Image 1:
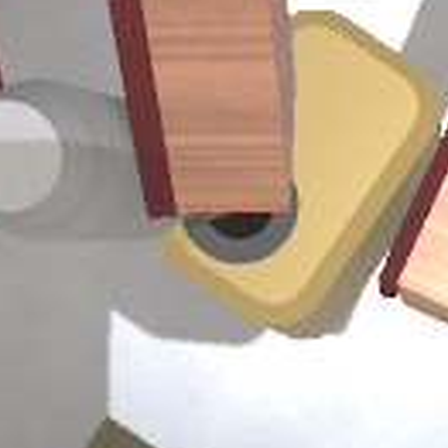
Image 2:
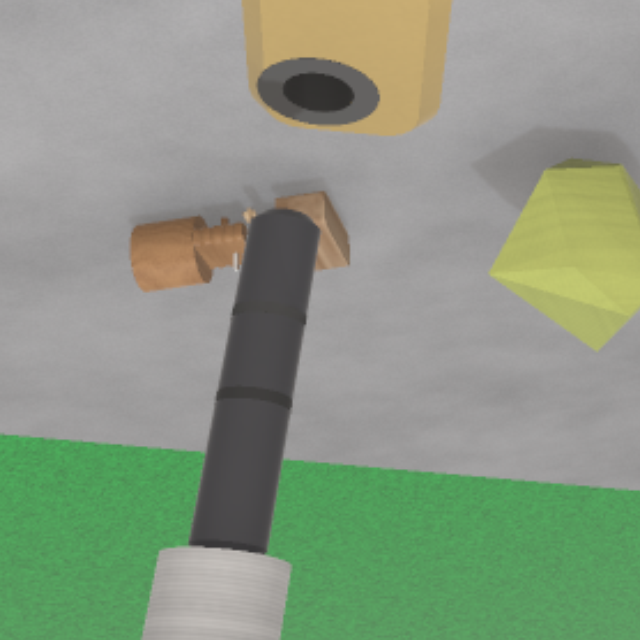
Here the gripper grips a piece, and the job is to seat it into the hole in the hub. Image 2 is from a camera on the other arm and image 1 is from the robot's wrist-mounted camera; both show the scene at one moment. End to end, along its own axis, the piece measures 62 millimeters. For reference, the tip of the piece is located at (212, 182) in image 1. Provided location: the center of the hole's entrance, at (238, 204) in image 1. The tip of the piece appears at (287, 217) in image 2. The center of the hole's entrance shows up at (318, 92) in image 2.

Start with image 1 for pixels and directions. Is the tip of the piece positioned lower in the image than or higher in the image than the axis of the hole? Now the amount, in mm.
higher, 0.6 mm
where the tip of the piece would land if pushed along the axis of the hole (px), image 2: (305, 91)
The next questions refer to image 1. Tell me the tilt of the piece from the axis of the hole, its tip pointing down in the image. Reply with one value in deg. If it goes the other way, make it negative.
-4.5
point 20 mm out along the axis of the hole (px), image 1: (216, 182)
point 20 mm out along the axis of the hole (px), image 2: (291, 281)
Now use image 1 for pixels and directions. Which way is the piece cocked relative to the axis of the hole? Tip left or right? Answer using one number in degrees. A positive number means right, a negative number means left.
5.6
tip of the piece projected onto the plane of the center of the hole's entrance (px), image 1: (228, 198)
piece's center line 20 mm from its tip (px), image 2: (247, 437)
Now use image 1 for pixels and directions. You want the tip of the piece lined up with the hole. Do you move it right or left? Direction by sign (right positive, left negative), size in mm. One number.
1.0
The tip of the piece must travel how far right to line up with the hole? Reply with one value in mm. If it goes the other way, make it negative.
1.0
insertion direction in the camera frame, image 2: [0.01, -0.84, 0.55]
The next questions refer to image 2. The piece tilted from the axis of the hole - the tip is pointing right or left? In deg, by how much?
right, 1.5°
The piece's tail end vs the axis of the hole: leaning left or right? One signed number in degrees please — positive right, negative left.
-1.5
